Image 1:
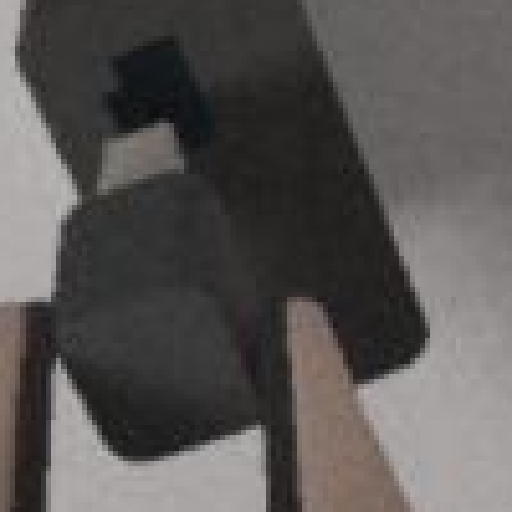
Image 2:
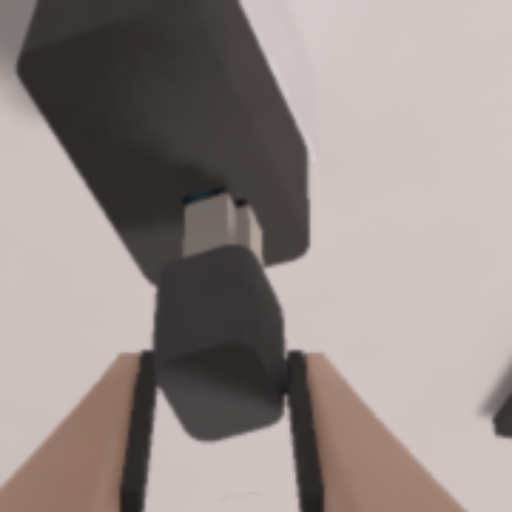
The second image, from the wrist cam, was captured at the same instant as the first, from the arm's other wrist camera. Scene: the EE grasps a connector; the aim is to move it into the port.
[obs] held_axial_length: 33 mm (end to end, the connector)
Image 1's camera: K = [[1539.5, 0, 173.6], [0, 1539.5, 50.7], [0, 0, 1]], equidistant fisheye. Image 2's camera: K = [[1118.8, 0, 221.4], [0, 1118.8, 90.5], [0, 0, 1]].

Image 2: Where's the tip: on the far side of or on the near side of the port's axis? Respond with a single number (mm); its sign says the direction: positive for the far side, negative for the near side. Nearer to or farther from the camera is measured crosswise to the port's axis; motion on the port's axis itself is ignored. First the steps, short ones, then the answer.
Image 2: tip at (220, 227), port at (216, 219)
Image 1: tip at (159, 180), port at (165, 99)
Let g be the gap along the axis, d the offset away from image 2's camera, and s the offset to the right in image 2
s ≈ 0.7 mm
In image 2 it looks 1.2 mm out along the axis: 0.7 g + 0.71 d = 1.2
In image 1 it looks 7.9 mm out along the axis: 0.32 g - 0.93 d - 0.18 s = 7.9
Solving: g = 7.8 mm, d = -6.0 mm
So: -6.0

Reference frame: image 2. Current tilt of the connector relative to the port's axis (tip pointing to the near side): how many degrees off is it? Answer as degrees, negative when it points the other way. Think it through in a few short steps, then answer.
Tip at (220, 227)
30 mm back along its center line: (220, 373)
If it were straight, that would be at (209, 392)
The difference has a component of 17.7 px to the near side
At about 4.9 px/mm, that's 17.7 / 4.9 = 3.6 mm
Its rear end leans asin(3.6 / 30) = 7° that way, so its tip points to the far side
So: -7
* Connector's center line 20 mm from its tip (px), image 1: (158, 288)
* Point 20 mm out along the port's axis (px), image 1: (176, 169)
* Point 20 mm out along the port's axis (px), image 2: (209, 316)
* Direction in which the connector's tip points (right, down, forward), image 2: [0.00, -0.52, 0.86]
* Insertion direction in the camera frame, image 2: [0.05, -0.61, 0.79]
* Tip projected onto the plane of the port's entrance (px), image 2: (223, 192)
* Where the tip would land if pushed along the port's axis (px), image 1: (155, 153)

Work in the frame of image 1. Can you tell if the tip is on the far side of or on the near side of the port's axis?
Far side
